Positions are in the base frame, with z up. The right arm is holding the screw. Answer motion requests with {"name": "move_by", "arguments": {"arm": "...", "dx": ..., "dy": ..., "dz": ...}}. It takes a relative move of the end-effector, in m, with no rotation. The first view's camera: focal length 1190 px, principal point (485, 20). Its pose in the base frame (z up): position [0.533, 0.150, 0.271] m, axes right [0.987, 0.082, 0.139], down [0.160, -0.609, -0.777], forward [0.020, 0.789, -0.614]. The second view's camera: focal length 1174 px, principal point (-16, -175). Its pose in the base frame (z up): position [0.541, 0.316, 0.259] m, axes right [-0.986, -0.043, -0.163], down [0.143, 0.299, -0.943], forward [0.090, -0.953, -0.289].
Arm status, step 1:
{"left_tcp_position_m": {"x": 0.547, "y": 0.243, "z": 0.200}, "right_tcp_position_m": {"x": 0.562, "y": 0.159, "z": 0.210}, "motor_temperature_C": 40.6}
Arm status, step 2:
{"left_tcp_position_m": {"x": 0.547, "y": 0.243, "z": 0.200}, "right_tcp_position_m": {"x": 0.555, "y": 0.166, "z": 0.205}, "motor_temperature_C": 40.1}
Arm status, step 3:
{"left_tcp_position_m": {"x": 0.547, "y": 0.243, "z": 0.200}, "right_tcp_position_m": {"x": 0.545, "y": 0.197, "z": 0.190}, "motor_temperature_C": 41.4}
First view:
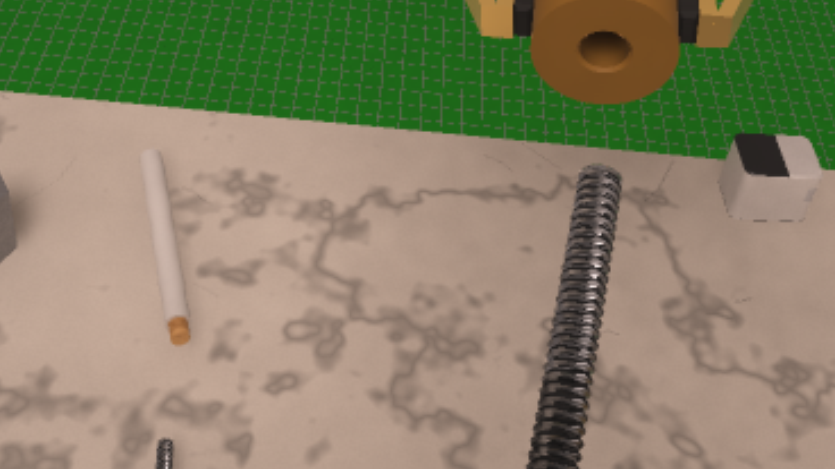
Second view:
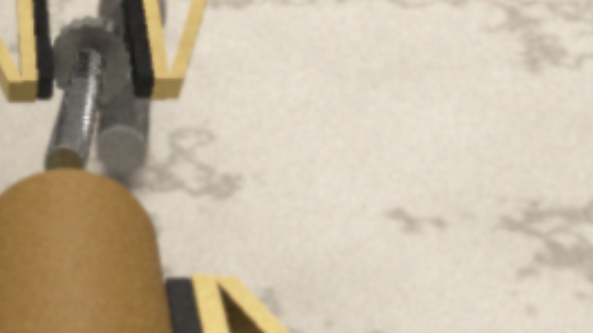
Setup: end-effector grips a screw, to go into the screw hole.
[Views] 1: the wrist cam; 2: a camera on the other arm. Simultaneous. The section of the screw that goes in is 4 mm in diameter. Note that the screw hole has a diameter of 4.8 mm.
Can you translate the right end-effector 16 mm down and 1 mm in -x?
{"name": "move_by", "arguments": {"arm": "right", "dx": -0.001, "dy": 0.000, "dz": -0.016}}

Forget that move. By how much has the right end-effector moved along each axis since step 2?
{"x": -0.010, "y": 0.031, "z": -0.015}
